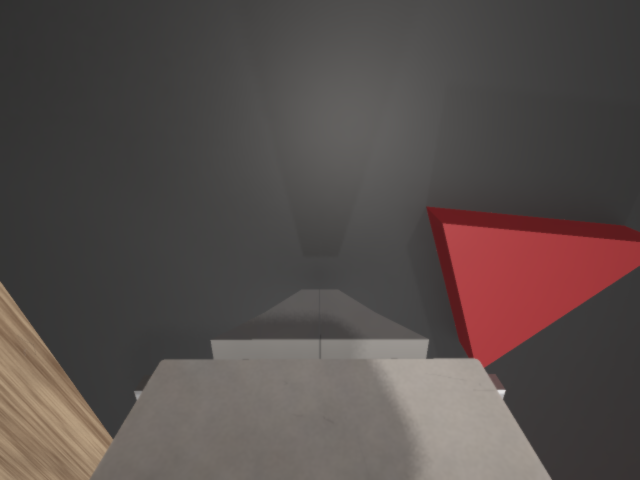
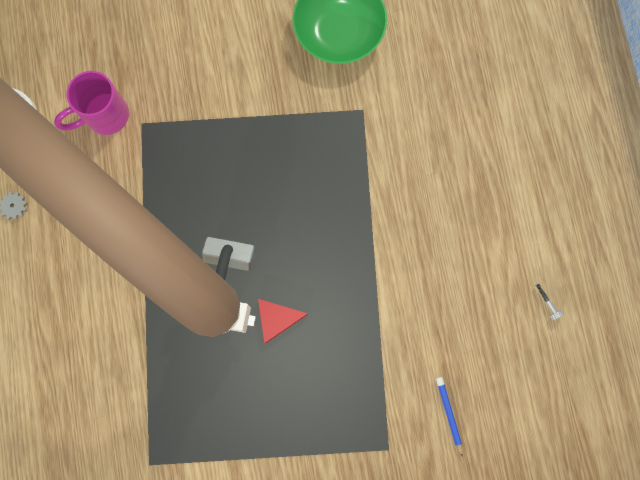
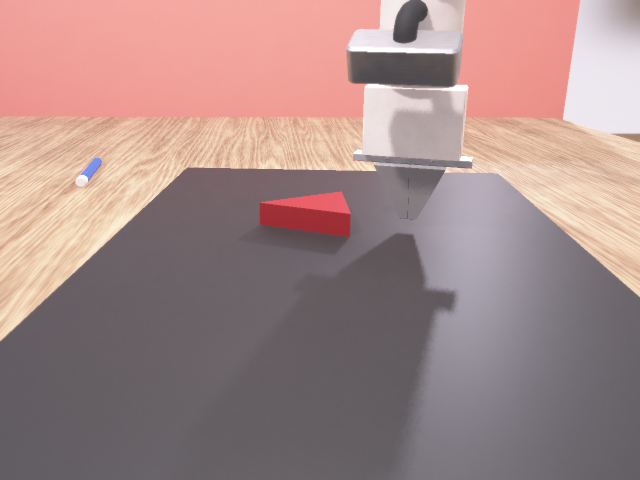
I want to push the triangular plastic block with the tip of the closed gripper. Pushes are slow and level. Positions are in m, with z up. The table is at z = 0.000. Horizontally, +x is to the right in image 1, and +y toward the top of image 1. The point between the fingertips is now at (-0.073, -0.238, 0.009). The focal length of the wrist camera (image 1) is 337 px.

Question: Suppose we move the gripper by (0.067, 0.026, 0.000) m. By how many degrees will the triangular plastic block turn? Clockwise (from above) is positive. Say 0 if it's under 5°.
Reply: 37

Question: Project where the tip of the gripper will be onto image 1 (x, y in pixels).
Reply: (511, 238)

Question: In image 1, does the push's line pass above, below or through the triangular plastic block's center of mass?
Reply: Above it
